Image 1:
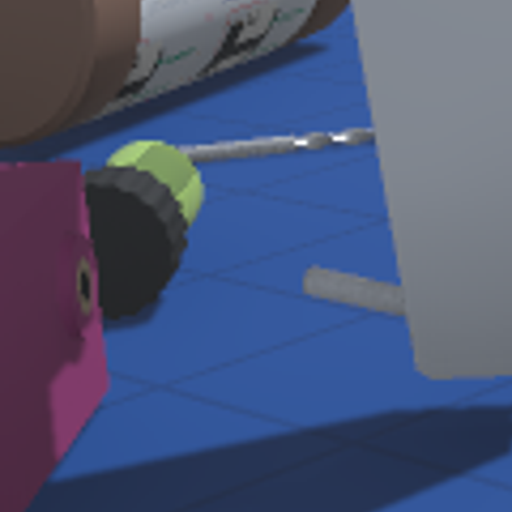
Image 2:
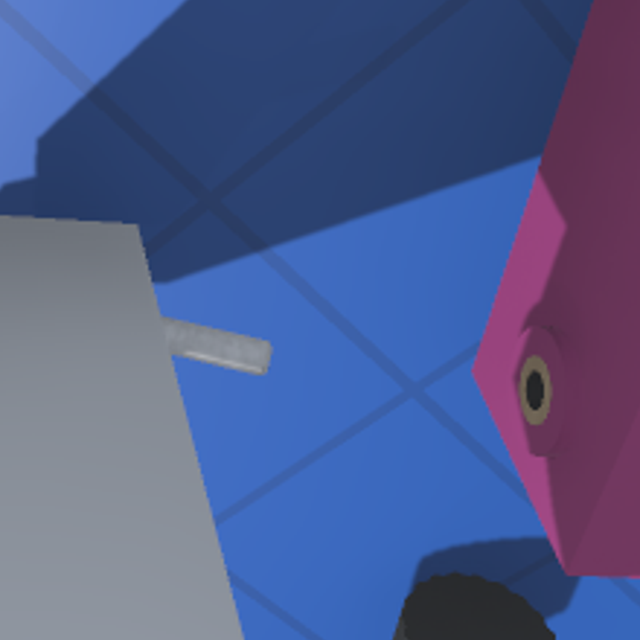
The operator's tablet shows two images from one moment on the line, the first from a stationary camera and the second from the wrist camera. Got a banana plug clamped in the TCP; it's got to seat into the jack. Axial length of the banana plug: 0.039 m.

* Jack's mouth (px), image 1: (84, 285)
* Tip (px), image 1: (304, 279)
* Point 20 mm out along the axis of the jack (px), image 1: (226, 278)
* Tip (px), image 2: (269, 359)
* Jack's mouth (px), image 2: (535, 390)
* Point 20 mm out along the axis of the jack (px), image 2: (364, 380)
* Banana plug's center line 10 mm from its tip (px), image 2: (183, 339)
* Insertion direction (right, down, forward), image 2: [1.00, 0.07, 0.06]
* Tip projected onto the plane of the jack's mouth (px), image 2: (540, 375)
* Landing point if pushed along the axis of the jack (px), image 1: (81, 290)
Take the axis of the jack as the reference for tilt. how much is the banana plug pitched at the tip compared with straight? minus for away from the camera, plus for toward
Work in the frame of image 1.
+4°
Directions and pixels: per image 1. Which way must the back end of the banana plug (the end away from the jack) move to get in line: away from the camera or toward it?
Toward it
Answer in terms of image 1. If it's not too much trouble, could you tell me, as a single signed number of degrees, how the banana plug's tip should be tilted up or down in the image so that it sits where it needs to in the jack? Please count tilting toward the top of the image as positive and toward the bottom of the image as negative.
-16°
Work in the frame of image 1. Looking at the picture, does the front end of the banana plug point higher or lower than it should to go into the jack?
higher
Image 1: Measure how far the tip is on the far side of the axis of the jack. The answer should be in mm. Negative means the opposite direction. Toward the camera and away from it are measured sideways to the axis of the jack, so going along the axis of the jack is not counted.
-2.1
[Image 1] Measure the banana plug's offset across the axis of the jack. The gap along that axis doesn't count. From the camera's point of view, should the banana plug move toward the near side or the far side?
Toward the far side.
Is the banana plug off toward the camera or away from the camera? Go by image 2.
toward the camera
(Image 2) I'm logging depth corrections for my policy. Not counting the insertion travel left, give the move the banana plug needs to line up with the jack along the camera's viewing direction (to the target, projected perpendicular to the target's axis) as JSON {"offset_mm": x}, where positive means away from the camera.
{"offset_mm": 1.3}
